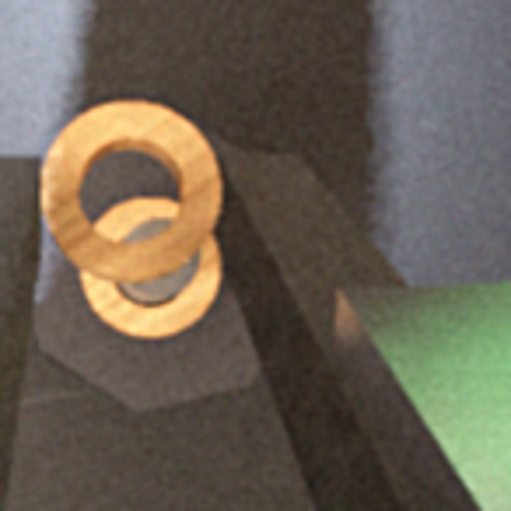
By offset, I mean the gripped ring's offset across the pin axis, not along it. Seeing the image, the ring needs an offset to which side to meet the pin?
The right
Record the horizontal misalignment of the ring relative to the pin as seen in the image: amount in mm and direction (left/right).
6 mm left
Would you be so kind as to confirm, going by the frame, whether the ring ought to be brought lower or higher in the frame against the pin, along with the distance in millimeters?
Lower, 9 mm
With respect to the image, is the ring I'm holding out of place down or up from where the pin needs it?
up
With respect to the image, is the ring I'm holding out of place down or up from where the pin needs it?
up
